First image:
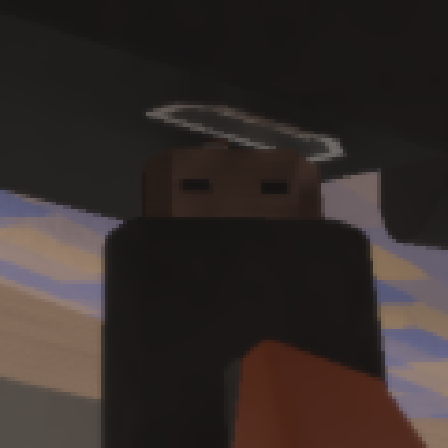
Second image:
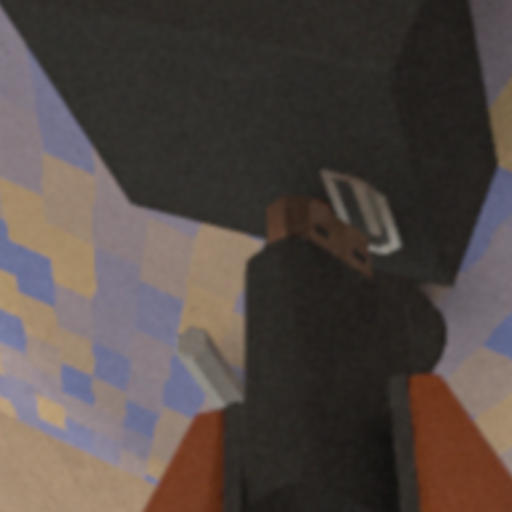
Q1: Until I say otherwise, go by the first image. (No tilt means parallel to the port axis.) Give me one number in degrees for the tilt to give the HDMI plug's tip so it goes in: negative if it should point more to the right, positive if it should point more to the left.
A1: -6.8°

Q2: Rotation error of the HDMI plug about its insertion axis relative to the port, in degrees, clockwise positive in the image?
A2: -33.4

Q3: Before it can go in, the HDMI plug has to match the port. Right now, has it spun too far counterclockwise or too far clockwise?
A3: counterclockwise

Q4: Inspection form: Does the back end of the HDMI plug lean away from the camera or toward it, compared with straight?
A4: The back end leans 27.8° toward the camera.

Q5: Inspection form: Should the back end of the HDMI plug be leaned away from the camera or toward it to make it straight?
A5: The back end should be leaned 27.8° away from the camera.

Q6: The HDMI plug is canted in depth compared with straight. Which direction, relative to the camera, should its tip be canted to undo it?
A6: Toward the camera

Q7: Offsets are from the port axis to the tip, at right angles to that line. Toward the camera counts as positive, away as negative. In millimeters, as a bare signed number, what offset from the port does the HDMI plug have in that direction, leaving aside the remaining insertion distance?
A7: -4.3

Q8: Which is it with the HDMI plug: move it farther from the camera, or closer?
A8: Move it closer to the camera, 4.3 mm.

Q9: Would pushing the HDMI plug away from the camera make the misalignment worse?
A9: Yes

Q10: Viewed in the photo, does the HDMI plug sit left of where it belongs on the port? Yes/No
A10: Yes

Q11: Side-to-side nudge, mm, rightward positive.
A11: 1.7 mm

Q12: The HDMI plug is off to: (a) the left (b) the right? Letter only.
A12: a
